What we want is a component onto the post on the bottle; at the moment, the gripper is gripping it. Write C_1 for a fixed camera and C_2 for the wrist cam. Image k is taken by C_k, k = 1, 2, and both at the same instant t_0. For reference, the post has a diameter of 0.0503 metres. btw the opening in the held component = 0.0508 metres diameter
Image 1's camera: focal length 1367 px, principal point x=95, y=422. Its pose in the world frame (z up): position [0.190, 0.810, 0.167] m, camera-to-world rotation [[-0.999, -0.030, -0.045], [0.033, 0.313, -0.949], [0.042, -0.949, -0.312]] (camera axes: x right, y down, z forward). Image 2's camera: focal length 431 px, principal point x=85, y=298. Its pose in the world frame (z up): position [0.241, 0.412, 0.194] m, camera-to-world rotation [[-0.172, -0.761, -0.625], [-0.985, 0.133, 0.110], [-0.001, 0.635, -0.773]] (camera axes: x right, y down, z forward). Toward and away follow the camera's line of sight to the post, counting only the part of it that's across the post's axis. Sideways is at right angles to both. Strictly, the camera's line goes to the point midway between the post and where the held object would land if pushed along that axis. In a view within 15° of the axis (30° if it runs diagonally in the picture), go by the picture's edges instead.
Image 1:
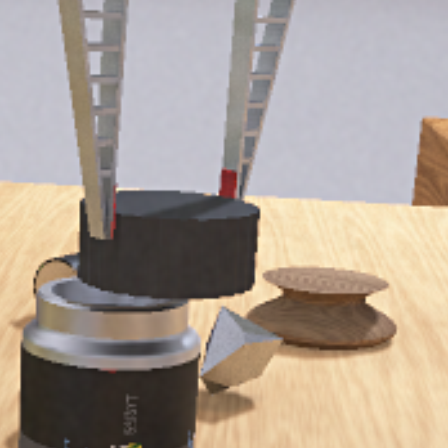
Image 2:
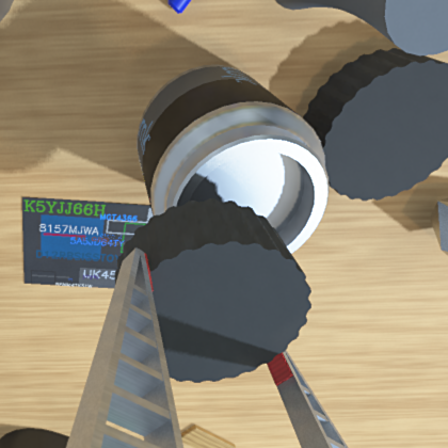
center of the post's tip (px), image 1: x=113, y=291
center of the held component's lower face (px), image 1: x=165, y=279
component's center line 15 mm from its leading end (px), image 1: x=168, y=232
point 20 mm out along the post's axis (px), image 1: x=116, y=231
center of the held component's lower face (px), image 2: x=196, y=274
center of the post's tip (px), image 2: x=248, y=213
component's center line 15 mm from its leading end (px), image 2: x=206, y=302
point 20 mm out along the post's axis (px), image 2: x=268, y=247
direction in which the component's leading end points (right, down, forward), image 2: [0.00, -0.63, 0.77]
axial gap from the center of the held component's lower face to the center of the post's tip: 0.9 cm
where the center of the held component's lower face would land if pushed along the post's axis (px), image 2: x=191, y=259
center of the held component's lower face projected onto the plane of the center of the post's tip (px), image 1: x=163, y=306
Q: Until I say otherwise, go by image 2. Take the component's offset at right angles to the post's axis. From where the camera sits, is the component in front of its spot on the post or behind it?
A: behind
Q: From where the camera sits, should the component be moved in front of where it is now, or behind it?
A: in front
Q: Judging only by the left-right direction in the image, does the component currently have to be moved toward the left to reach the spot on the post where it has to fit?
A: No
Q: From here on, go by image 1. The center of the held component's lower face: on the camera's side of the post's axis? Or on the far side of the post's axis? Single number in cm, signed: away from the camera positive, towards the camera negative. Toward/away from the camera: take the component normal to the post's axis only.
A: -1.7
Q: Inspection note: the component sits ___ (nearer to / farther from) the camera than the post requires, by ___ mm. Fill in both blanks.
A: Nearer to, 17 mm
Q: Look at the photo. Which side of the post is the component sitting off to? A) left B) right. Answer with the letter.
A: B
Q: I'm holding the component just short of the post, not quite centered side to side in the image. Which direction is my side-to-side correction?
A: Leftward.
